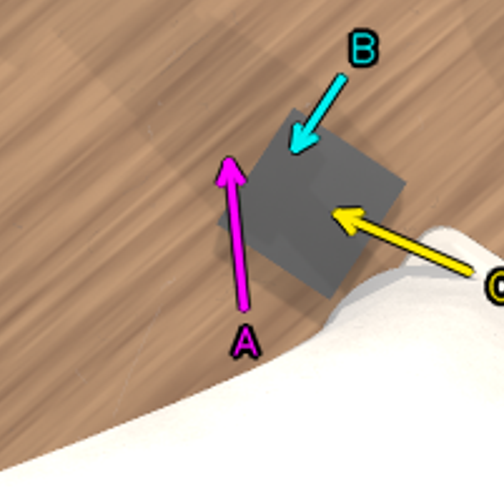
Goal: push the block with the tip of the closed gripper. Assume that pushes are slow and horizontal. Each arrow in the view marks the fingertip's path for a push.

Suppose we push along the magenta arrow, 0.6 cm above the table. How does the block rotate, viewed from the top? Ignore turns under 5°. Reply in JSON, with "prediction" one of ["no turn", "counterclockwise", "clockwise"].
{"prediction": "clockwise"}
